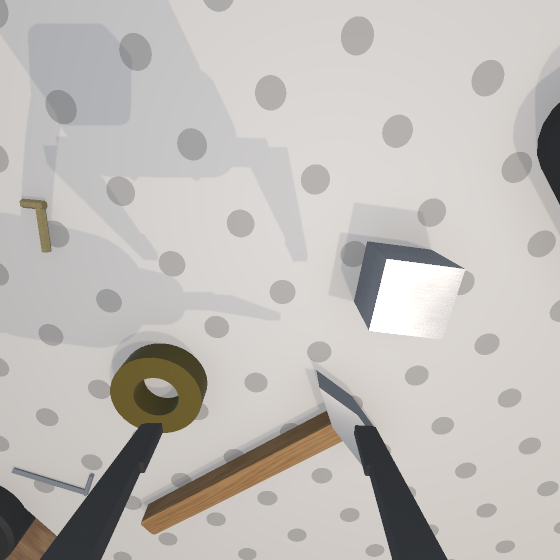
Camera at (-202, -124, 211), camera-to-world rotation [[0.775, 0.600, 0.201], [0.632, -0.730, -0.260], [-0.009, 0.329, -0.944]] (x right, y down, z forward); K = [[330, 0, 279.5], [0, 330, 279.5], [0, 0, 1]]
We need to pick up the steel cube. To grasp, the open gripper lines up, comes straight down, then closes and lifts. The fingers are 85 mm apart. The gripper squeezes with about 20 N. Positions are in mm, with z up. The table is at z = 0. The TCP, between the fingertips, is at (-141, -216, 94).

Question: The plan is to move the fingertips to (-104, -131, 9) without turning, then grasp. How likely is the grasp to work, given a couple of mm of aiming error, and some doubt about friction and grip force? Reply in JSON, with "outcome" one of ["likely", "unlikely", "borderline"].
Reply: {"outcome": "likely"}
